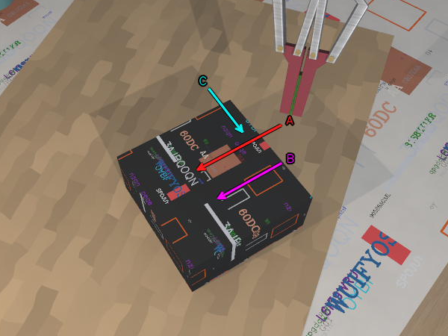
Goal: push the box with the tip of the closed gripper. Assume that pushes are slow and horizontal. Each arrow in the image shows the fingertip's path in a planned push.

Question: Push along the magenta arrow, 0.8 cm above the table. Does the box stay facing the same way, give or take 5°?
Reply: Yes
